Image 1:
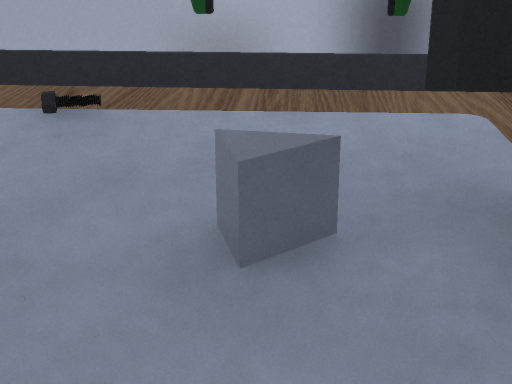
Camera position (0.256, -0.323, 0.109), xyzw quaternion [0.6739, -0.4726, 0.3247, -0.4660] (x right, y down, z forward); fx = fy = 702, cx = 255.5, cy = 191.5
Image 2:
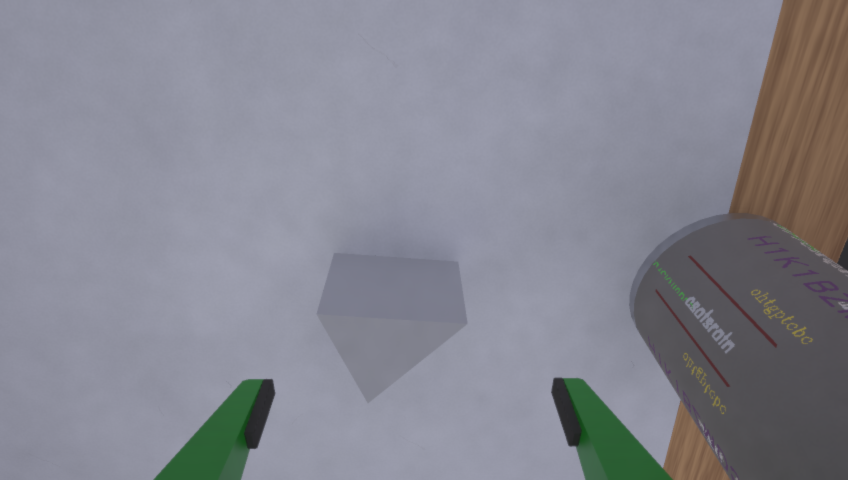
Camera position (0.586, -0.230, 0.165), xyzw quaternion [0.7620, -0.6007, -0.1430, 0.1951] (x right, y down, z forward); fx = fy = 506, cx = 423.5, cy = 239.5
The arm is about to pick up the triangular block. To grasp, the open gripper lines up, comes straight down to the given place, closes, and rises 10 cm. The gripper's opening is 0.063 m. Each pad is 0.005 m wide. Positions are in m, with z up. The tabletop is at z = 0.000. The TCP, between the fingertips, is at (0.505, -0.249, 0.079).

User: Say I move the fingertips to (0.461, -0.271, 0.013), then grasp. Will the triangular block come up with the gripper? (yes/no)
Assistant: no

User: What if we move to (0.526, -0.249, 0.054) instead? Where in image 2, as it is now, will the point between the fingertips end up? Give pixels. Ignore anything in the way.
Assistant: (432, 254)
